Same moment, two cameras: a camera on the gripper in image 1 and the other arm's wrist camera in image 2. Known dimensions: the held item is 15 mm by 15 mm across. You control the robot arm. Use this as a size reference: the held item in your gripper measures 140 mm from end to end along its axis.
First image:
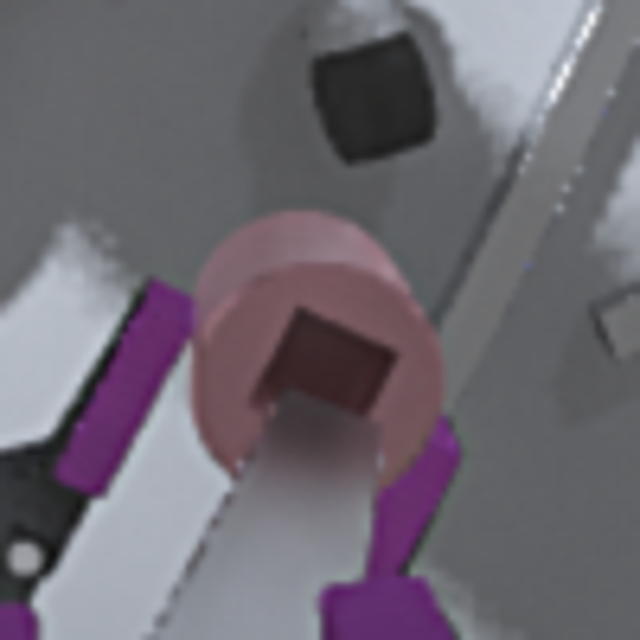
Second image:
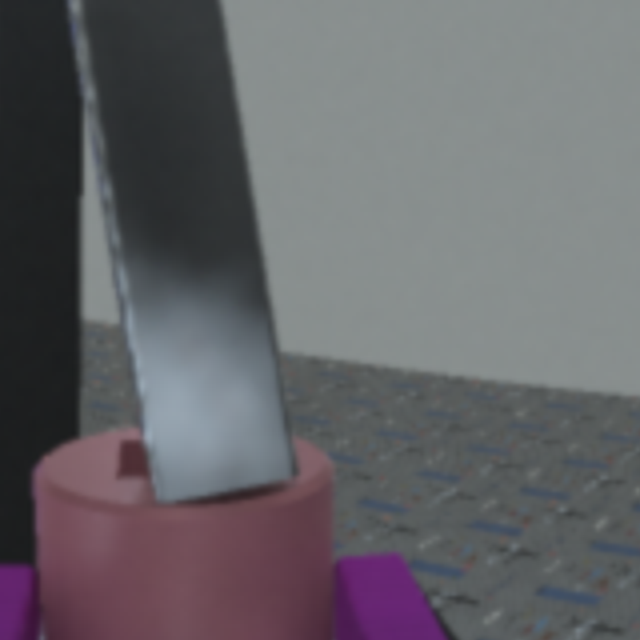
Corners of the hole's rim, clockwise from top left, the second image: (119, 441), (246, 437), (257, 474), (116, 479)
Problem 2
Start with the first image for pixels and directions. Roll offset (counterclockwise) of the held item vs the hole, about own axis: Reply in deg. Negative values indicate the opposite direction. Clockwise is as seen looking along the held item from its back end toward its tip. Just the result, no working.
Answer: 4.6
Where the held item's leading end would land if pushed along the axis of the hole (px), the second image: (220, 482)
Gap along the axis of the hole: 0.13 cm
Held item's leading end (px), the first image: (313, 457)
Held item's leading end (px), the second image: (219, 470)
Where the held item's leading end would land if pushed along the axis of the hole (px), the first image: (313, 454)
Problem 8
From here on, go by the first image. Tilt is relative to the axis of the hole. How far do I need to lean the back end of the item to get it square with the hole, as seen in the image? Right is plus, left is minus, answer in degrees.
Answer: 6.9°
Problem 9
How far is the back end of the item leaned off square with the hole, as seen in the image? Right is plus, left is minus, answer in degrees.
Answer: -6.9°
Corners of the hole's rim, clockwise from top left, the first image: (297, 304), (401, 352), (348, 453), (244, 405)
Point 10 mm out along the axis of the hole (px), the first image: (328, 396)
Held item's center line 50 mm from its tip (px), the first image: (283, 544)
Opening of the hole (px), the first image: (323, 379)
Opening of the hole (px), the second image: (184, 457)
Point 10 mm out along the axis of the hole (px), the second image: (182, 374)
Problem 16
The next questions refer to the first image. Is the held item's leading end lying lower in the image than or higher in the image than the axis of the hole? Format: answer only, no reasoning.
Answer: Lower
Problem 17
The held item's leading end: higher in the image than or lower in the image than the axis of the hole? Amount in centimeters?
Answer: Lower, 1.04 cm
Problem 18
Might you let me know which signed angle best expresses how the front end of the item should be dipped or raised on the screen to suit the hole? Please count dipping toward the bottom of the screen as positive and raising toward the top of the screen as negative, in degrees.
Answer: -4.1°
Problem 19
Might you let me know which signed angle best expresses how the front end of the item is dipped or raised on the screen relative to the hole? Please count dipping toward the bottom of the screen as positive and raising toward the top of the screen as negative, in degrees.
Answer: +4.1°
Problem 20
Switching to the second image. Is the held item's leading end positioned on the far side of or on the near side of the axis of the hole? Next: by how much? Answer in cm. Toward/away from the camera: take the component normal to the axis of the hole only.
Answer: Near side, 0.97 cm
